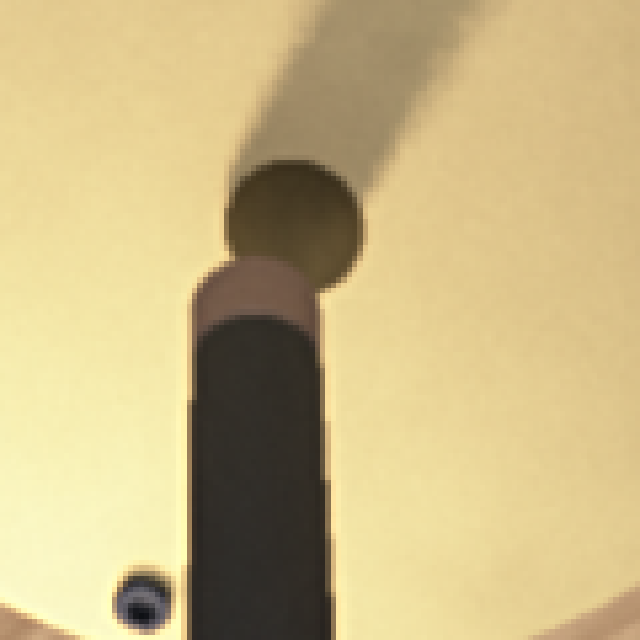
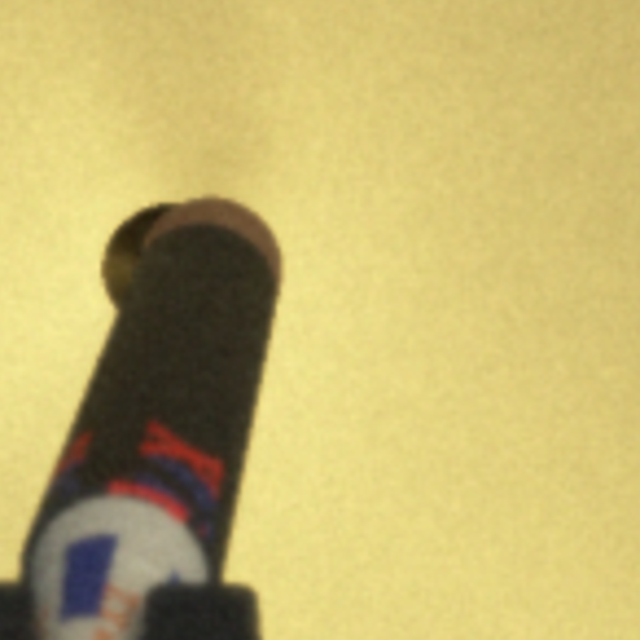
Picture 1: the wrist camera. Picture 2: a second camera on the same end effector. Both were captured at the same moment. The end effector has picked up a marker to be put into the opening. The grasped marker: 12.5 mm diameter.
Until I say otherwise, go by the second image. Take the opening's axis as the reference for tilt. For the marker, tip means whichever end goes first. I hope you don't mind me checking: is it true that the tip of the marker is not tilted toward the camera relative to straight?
Yes
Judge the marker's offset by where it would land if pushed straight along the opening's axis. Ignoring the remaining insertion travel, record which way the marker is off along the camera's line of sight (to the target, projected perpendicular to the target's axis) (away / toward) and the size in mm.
Toward, 4.4 mm
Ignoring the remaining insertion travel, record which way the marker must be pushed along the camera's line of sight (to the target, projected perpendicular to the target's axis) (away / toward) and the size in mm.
Away, 4.4 mm
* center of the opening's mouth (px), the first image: [294, 230]
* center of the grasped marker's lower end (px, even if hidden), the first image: [255, 307]
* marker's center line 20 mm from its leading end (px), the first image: [257, 450]
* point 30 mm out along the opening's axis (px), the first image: [274, 392]
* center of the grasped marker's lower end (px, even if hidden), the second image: [212, 264]
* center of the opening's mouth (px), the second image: [176, 271]
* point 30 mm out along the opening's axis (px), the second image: [165, 443]
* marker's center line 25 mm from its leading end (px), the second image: [184, 358]
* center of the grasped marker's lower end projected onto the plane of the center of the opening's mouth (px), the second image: [213, 228]
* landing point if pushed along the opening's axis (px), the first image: [260, 272]
